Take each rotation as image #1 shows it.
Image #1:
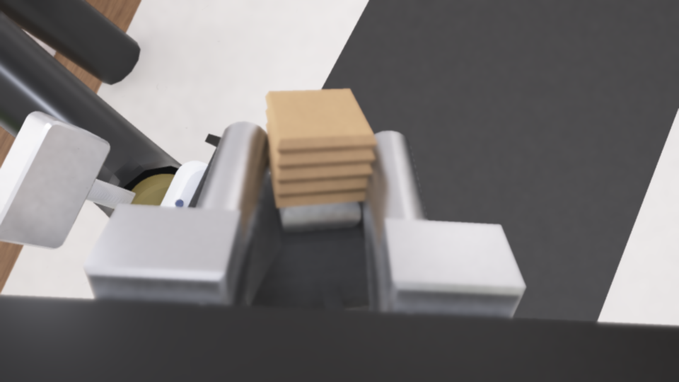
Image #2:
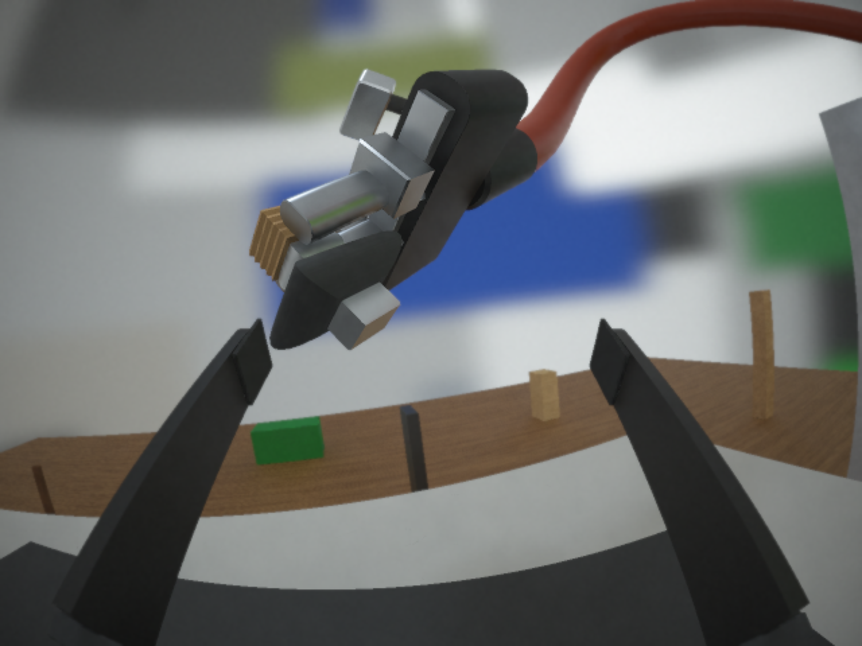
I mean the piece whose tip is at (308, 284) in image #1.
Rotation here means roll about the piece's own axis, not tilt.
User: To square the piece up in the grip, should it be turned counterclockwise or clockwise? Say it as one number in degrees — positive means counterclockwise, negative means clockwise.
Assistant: -12
